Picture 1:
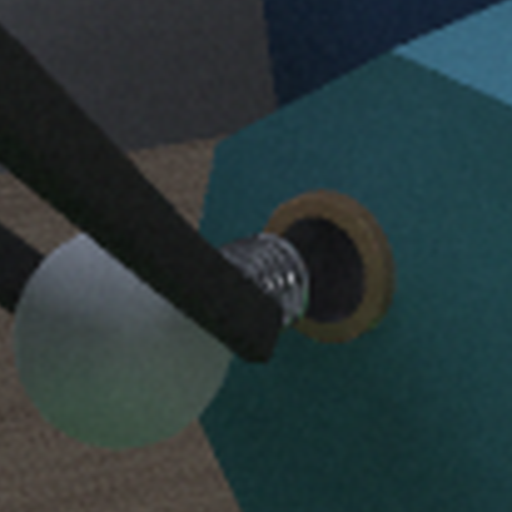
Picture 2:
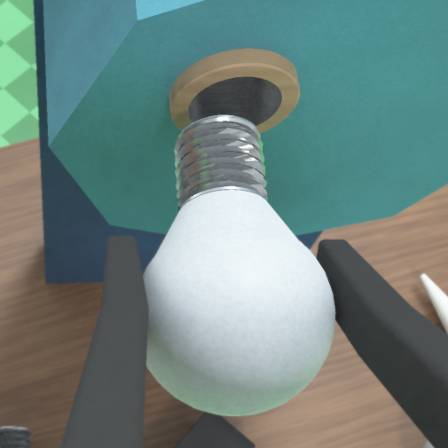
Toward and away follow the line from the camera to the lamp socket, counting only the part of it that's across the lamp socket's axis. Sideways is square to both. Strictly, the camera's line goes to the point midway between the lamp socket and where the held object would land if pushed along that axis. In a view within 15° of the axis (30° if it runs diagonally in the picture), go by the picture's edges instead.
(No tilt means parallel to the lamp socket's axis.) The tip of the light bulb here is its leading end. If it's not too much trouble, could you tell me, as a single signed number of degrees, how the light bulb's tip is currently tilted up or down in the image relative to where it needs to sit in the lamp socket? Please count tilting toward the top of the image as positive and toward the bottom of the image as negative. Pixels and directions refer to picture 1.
-5°

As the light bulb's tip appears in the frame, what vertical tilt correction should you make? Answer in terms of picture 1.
Tip tilted up

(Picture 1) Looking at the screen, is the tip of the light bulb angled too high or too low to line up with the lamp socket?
Too low

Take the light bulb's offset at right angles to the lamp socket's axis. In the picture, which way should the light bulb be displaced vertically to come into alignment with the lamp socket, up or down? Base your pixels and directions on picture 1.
Down

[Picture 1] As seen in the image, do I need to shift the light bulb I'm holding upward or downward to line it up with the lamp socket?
downward

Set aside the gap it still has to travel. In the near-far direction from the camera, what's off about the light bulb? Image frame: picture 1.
It's too far from the camera.

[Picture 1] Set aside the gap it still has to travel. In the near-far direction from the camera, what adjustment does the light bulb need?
Move it nearer the camera.

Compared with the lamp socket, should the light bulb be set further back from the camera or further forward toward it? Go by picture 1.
Further forward
